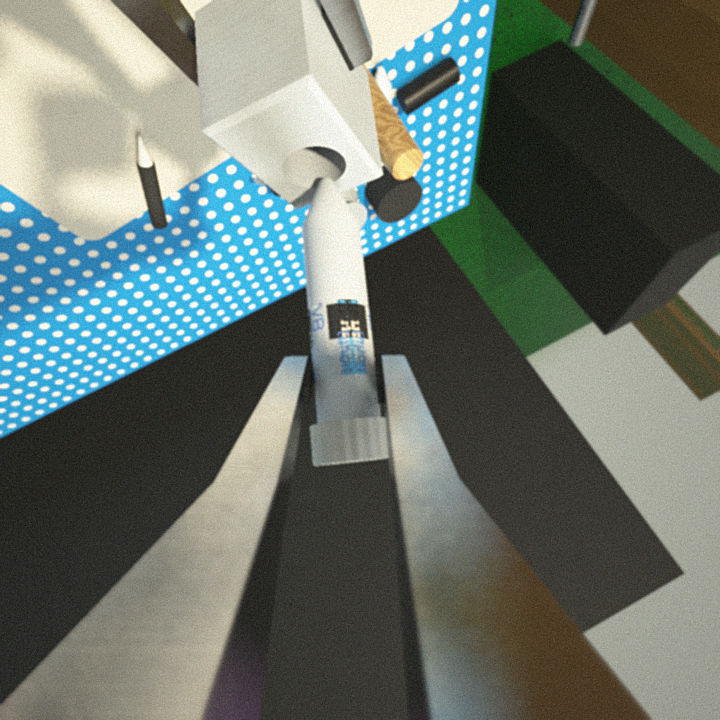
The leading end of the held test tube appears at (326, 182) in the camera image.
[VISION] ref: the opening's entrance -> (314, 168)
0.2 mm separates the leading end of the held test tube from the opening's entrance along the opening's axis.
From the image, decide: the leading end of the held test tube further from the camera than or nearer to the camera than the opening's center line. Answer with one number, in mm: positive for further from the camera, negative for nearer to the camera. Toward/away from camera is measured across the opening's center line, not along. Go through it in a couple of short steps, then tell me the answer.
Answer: Tip at (326, 182), opening at (314, 168)
Gap along the axis ≈ 0.2 mm
Pushed straight in, it lands at (326, 181)
Its miss has a component of 14.9 px further from the camera
Scale that way ≈ 2.29 px/mm
Offset = 14.9 / 2.29 = 6.5 mm
=> +6.5

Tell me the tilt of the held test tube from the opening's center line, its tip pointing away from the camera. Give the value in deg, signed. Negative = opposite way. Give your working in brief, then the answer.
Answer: If it were straight, the held test tube would be seen about 56° from end-on
It's seen about 56° from end-on
Its back end leans 56 - 56 = 0°
=> 0

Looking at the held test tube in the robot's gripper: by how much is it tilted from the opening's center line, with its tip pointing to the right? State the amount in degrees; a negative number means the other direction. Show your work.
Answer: Tip at (326, 182)
50 mm back along its center line: (343, 355)
If it were straight, that would be at (347, 355)
The difference has a component of 4.2 px to the left
At about 3.93 px/mm, that's 4.2 / 3.93 = 1.1 mm
Its back end leans asin(1.1 / 50) = 1° that way, so its tip points to the right
=> +1

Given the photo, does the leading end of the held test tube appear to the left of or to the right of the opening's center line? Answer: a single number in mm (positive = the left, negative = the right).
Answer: -2.6

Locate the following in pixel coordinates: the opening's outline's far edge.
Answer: (317, 187)

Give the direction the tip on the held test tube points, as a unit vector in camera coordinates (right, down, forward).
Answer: [-0.10, -0.97, 0.22]

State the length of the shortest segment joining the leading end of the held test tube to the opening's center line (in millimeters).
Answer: 7.0 mm
